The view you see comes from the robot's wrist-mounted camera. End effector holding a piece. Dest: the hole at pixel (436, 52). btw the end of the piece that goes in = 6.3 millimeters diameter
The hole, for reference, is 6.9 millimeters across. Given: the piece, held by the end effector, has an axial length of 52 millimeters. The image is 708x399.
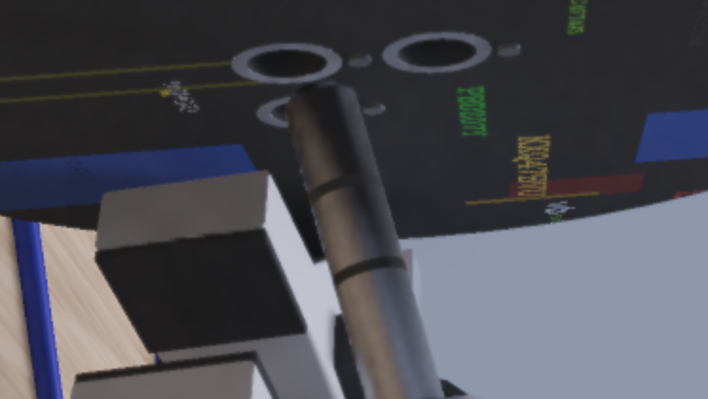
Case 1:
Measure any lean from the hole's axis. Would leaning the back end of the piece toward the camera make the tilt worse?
Yes
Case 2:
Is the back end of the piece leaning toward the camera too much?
Yes
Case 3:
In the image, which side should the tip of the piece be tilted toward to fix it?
Right
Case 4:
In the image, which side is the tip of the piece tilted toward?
Left
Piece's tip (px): (316, 92)
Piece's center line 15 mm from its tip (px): (363, 254)
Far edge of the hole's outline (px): (436, 66)
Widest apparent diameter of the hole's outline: 79 px
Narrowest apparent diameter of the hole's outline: 29 px
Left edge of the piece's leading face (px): (291, 98)
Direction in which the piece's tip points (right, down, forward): [-0.29, -0.95, 0.13]
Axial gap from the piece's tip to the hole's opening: 3 mm
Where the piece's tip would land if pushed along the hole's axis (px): (314, 59)
